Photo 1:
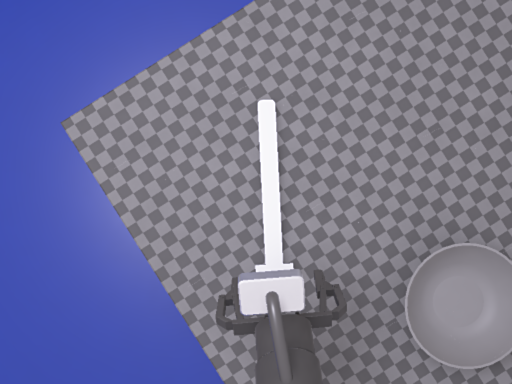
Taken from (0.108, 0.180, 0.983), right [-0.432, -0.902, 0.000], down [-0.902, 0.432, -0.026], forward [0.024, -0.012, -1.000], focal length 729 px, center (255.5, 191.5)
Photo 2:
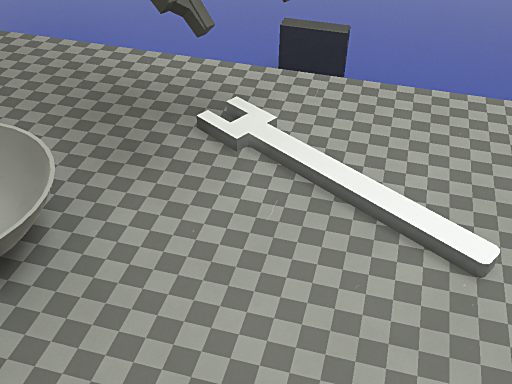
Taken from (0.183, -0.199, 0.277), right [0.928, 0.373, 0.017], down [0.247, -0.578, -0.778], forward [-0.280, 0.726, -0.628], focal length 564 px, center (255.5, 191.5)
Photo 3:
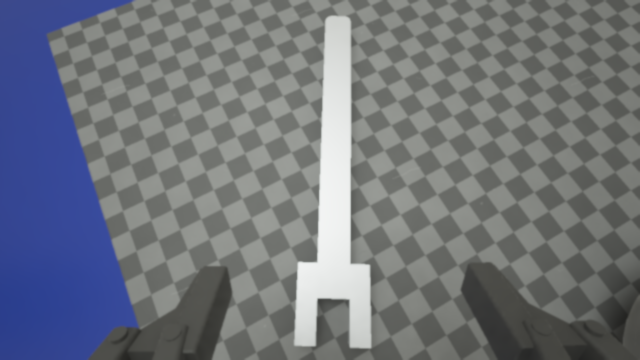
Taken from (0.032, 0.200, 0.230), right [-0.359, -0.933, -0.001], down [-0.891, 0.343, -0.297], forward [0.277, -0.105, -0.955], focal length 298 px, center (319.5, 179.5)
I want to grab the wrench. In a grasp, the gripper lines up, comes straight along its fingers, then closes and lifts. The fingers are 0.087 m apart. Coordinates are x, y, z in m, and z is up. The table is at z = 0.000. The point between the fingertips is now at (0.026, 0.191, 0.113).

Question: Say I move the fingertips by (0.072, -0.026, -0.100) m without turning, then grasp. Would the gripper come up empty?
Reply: No
